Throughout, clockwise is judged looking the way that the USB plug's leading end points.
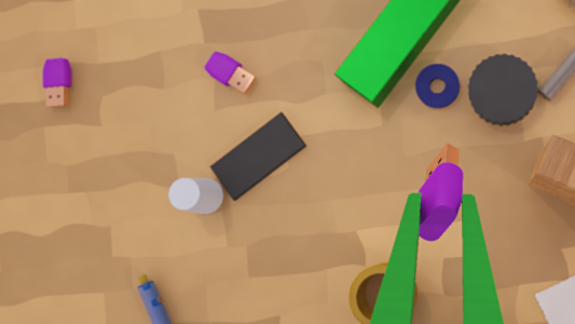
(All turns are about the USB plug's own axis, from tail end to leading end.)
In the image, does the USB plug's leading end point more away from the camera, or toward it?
Away

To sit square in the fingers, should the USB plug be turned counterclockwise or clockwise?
Counterclockwise

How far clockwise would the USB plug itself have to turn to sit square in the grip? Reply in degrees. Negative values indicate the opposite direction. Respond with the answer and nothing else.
-31
